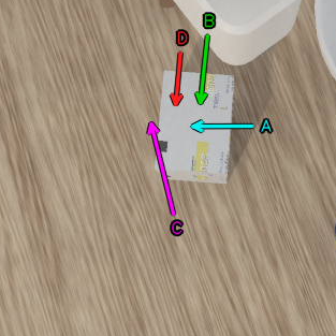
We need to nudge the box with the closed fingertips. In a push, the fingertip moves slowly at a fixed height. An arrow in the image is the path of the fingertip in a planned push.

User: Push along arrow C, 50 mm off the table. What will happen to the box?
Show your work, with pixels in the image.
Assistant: The push goes from (173, 213) to (151, 123).
In the image, it goes mostly up.
The center of mass is at (197, 130). Projected to the push's height, it's at (195, 123).
The push's line passes left of the center of mass.
Pushing up, left of the center of mass, turns it clockwise.
Answer: It slides, and turns clockwise by about 40° (seen from above).
